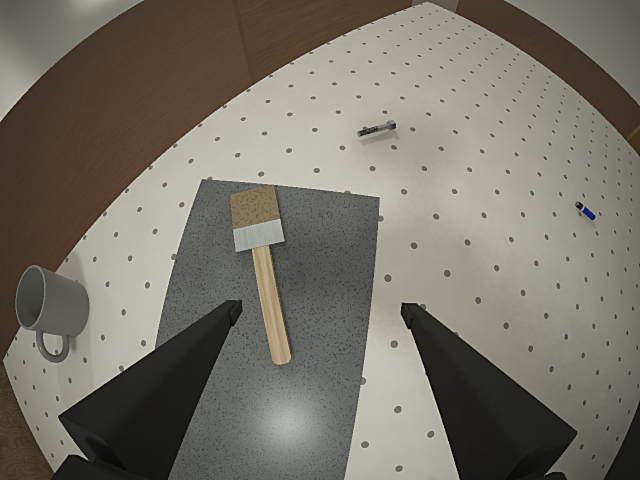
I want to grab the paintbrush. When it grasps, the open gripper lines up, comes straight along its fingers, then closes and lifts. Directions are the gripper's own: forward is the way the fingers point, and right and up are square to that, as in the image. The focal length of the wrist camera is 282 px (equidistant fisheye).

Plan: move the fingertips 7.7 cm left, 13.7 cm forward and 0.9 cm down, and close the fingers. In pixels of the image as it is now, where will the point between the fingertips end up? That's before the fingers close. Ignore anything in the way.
(249, 251)

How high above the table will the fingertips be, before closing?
1.0 cm

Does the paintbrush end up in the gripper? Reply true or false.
true

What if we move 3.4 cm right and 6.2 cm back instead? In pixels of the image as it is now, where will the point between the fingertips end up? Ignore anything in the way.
(411, 385)

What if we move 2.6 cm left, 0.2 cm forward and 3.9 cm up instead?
(270, 236)

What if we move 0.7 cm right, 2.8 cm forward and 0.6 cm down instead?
(333, 295)

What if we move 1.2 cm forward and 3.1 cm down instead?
(321, 342)
